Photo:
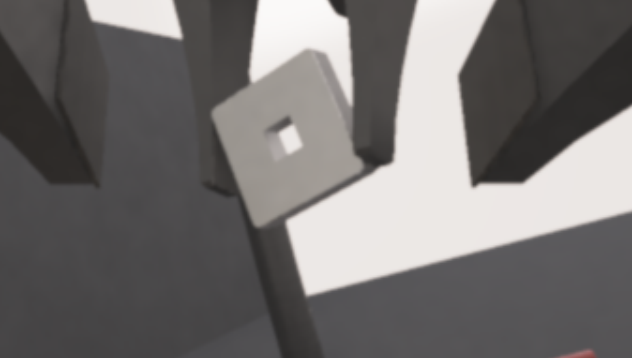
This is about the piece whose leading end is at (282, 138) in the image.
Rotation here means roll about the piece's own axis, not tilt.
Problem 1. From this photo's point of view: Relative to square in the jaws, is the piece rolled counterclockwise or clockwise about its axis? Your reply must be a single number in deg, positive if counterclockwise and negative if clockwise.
16
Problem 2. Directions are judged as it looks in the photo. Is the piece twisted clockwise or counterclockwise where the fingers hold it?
Counterclockwise
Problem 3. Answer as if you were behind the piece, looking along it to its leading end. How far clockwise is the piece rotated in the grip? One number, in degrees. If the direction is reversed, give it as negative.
16
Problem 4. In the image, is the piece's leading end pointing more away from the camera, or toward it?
Toward
